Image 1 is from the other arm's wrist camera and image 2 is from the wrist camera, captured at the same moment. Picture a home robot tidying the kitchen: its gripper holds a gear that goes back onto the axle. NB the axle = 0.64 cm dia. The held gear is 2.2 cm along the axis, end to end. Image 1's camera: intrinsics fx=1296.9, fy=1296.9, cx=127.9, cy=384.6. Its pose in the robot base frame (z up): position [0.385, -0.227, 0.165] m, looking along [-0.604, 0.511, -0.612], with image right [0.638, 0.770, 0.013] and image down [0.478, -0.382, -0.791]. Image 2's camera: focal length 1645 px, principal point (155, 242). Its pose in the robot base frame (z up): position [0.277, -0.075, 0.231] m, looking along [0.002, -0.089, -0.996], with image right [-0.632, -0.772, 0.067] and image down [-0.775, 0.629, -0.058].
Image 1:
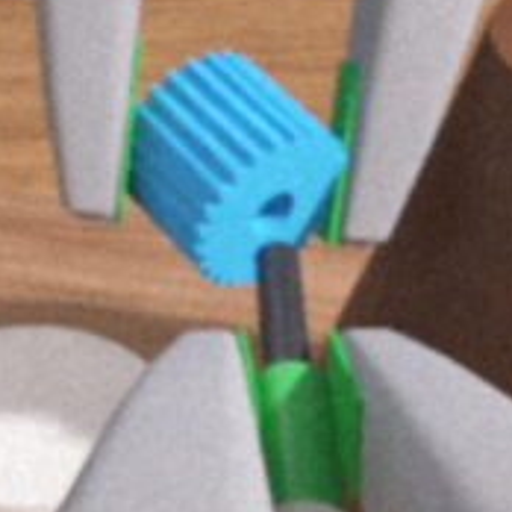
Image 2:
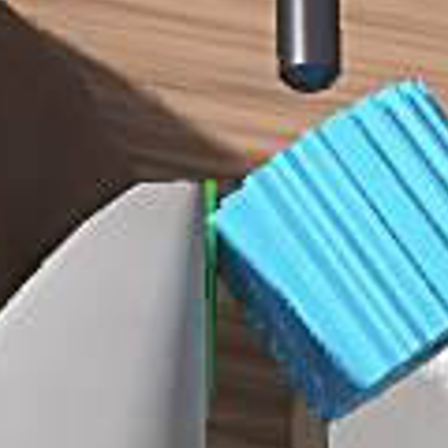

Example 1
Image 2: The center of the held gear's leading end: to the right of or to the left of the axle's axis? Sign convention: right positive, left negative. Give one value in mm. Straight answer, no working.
-0.3
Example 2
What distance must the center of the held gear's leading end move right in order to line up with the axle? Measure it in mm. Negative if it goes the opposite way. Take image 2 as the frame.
0.3
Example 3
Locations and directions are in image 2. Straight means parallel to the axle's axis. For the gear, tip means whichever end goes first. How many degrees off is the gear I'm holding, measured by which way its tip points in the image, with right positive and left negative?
-34°
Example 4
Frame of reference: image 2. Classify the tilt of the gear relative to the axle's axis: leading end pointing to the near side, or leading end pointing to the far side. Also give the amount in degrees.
Near side, 4°
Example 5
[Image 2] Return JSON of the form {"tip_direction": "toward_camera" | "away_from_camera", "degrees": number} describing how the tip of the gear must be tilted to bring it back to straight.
{"tip_direction": "away_from_camera", "degrees": 4}
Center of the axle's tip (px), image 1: (276, 251)
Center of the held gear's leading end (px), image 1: (274, 213)
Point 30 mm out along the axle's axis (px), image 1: (264, 117)
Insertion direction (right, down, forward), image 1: [-0.01, 0.76, -0.65]
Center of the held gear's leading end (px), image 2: (308, 165)
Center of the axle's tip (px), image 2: (309, 86)
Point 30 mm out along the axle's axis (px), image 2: (316, 384)
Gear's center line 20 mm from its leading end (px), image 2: (429, 331)
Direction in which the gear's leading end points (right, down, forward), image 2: [-0.56, -0.80, 0.21]
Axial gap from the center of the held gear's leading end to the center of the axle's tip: 8.2 mm
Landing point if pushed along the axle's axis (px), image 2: (307, 86)
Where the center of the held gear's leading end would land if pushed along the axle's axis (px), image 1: (277, 252)
